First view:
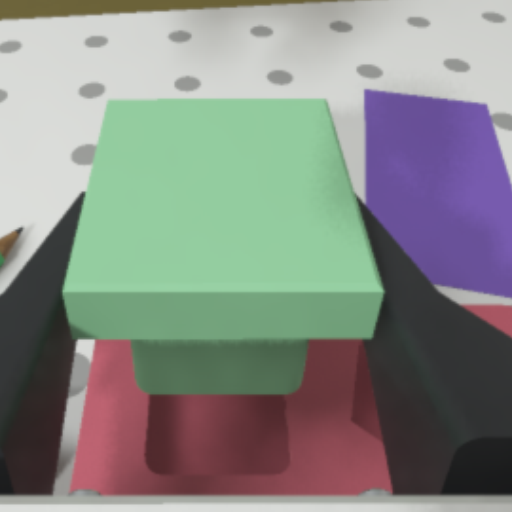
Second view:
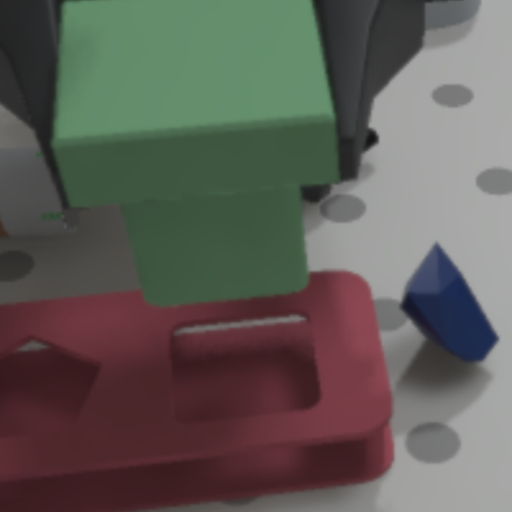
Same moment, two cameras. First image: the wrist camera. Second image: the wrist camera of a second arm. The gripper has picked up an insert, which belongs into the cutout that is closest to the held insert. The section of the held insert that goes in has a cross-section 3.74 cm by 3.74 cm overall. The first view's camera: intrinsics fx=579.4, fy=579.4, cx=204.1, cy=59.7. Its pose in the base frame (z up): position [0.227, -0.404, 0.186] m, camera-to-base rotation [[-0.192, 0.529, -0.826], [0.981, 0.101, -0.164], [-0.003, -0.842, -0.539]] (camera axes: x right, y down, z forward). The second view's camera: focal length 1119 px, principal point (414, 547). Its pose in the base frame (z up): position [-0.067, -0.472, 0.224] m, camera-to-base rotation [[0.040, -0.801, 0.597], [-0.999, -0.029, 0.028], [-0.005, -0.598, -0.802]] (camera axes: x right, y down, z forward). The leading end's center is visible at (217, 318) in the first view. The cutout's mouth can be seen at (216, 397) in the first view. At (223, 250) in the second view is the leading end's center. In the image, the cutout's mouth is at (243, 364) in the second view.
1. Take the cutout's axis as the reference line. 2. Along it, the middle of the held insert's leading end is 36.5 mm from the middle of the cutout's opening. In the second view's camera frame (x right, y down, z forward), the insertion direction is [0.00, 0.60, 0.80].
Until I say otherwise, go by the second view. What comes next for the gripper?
It's lined up and straight, so slide it straight in.
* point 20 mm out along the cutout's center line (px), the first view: (217, 356)
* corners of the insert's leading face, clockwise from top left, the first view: (150, 258), (281, 258), (299, 392), (138, 392)
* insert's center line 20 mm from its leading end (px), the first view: (218, 265)
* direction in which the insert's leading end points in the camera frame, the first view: [0.00, 0.84, 0.54]
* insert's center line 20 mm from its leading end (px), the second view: (210, 176)
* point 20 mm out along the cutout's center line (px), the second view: (232, 304)
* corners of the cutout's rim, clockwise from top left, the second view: (168, 323), (308, 308), (323, 408), (171, 425)
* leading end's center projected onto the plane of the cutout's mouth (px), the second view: (243, 364)
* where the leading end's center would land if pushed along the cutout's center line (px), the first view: (216, 397)
